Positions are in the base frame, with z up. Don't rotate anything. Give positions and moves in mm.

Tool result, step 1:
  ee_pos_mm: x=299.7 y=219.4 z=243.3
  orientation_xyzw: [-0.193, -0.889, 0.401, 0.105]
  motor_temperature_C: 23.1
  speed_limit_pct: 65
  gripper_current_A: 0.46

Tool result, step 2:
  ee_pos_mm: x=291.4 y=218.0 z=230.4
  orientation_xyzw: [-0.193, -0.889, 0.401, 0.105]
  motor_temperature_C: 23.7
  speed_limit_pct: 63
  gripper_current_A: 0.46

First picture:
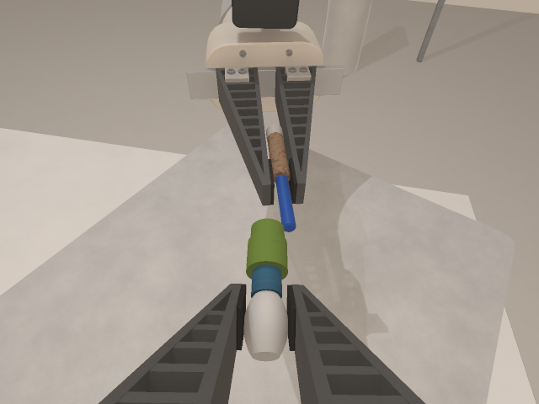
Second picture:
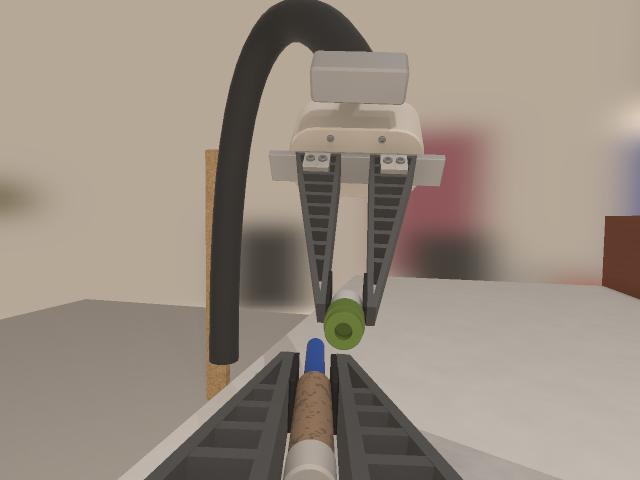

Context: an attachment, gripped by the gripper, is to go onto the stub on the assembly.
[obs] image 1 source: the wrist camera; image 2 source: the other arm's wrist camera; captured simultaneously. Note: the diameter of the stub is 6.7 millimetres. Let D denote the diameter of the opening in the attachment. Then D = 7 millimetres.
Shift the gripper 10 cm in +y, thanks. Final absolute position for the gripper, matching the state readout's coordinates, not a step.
x=291.4 y=318.0 z=230.4
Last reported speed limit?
63%
